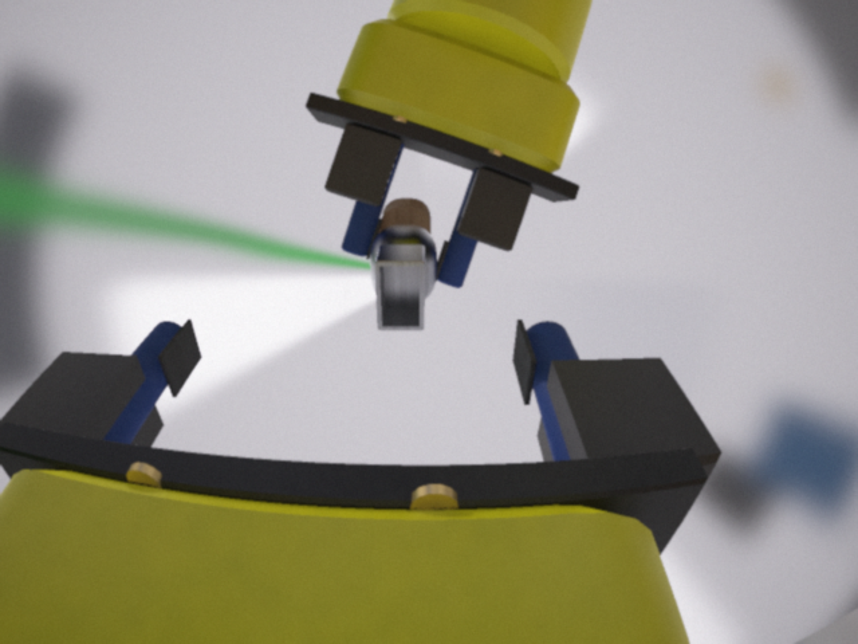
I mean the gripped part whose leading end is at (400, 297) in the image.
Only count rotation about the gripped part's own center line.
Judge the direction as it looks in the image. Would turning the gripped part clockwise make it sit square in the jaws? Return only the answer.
yes
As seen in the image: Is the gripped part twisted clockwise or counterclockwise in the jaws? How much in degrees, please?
counterclockwise, 19 deg
